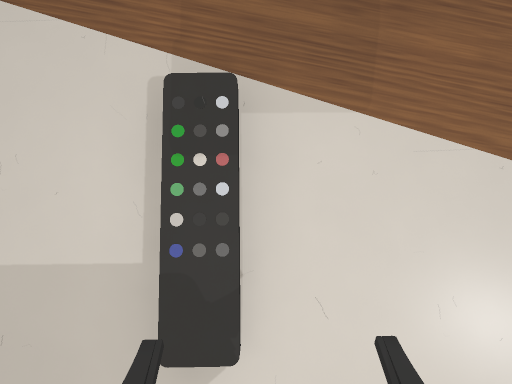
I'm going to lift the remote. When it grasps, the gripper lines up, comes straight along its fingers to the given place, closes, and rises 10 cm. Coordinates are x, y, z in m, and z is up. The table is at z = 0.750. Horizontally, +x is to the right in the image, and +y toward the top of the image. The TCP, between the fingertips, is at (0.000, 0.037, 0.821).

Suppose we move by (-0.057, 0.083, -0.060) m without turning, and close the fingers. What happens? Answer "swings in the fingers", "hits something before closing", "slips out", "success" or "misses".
hits something before closing

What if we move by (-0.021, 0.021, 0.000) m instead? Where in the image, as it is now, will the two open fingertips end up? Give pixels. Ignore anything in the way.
(106, 281) and (314, 278)

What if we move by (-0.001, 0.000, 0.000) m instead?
(161, 342) and (372, 338)

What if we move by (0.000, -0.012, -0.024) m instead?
(175, 354) and (355, 351)

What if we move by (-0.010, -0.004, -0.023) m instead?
(152, 335) and (332, 332)

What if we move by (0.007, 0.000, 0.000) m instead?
(184, 342) and (395, 338)

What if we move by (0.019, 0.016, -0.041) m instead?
(225, 283) and (382, 281)

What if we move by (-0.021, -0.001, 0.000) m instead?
(103, 346) and (315, 342)
